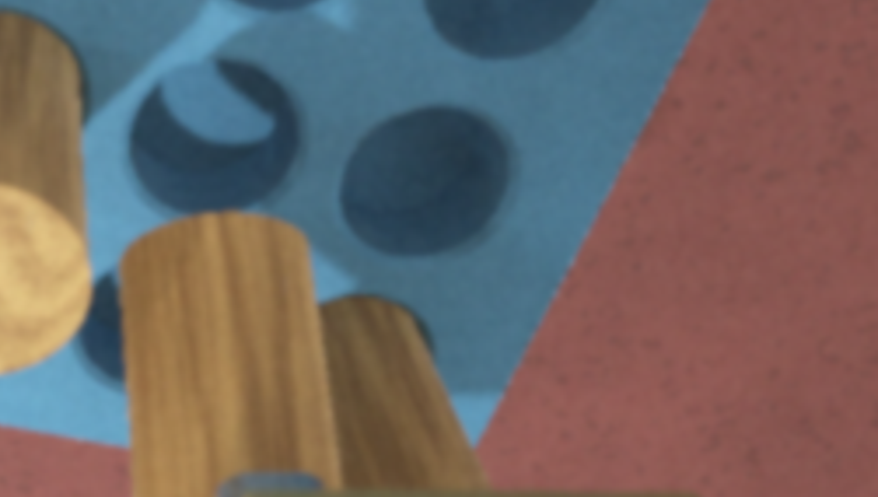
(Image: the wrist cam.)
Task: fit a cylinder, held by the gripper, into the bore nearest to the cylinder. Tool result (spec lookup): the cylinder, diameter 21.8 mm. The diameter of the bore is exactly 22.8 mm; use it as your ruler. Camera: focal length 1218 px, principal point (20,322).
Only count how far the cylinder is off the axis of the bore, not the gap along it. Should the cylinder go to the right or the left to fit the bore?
It should go to the right.
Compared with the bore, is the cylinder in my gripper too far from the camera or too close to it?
It's too far from the camera.
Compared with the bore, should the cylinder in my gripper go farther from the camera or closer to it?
It should go closer to the camera.
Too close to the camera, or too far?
Too far.
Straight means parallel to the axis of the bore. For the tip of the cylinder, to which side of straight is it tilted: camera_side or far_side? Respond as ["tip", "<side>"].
["tip", "camera_side"]
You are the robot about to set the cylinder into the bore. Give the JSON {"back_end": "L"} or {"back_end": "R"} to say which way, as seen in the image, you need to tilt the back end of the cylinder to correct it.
{"back_end": "R"}
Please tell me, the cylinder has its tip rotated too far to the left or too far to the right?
Too far to the right.
